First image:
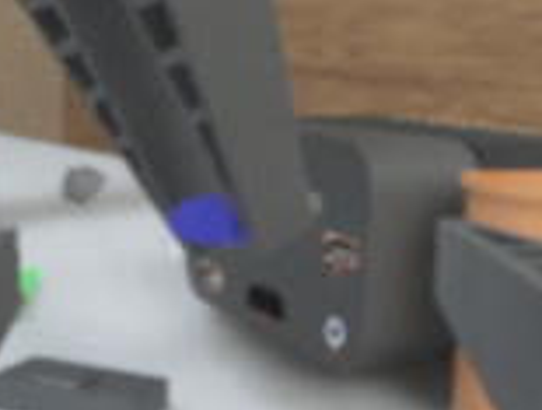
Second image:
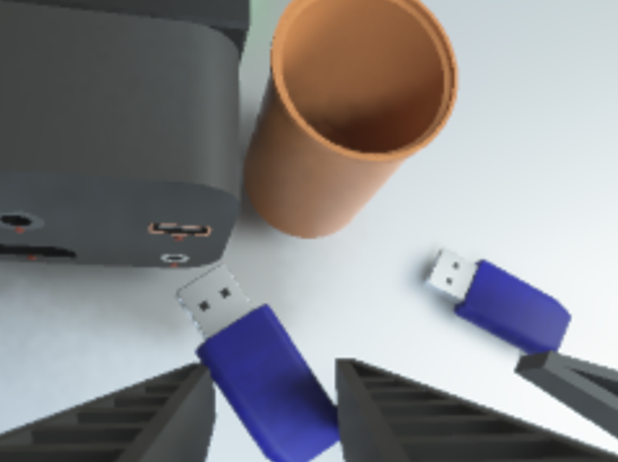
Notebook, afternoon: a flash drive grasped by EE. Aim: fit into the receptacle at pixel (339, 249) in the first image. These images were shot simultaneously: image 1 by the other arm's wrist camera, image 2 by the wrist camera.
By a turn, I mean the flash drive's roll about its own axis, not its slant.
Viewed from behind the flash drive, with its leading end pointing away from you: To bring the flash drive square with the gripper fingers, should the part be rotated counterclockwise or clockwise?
counterclockwise
